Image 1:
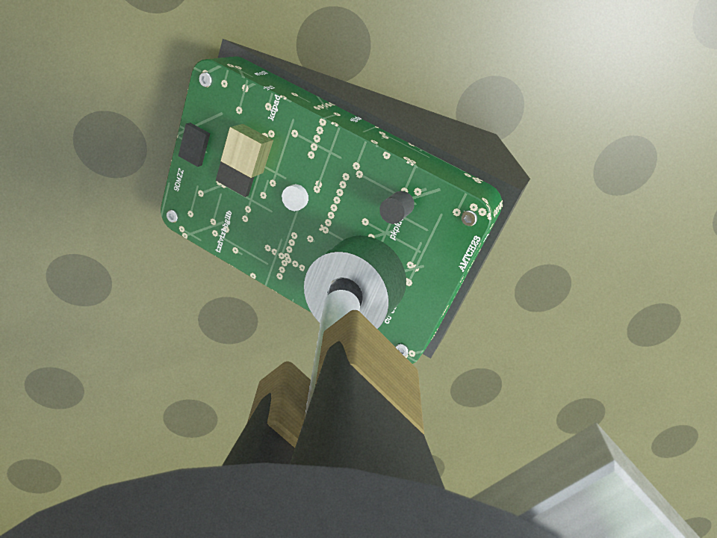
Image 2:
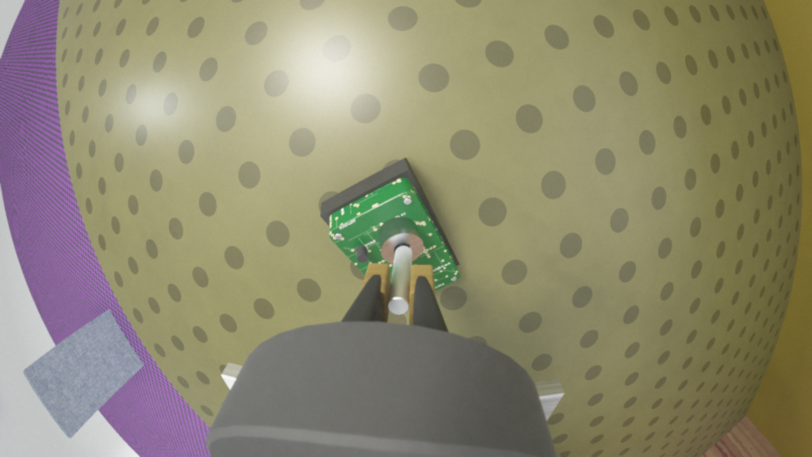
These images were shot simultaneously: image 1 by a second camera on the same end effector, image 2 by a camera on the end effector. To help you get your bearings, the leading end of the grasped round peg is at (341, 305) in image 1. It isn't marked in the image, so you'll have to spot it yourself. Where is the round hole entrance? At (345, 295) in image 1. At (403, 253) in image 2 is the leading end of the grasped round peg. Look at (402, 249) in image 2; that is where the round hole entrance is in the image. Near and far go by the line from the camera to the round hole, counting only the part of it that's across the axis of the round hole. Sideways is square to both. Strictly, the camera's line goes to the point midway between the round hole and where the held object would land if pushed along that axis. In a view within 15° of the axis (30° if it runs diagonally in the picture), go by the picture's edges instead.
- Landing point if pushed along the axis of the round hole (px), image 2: (402, 248)
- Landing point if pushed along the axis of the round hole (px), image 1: (348, 299)
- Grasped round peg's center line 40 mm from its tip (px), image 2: (399, 298)
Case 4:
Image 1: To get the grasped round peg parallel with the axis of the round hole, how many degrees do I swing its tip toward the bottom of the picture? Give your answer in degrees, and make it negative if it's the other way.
+18
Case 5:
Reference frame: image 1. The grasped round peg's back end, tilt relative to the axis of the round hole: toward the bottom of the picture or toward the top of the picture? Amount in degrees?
Down, 18°
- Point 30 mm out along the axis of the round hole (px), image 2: (413, 292)
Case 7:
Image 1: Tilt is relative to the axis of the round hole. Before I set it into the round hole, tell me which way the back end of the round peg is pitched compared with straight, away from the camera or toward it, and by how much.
Toward the camera by 12°
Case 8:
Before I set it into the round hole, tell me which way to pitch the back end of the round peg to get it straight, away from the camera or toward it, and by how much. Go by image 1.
Away from the camera by 12°
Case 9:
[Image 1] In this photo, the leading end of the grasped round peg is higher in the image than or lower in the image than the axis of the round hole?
Lower
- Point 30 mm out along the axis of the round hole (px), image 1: (290, 347)
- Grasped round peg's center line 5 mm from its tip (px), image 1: (340, 314)
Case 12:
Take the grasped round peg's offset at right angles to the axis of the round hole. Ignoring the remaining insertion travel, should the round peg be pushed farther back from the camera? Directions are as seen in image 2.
Yes.
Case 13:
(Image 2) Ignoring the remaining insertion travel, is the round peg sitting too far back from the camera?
No.
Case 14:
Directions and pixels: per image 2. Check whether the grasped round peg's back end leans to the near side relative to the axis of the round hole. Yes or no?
Yes
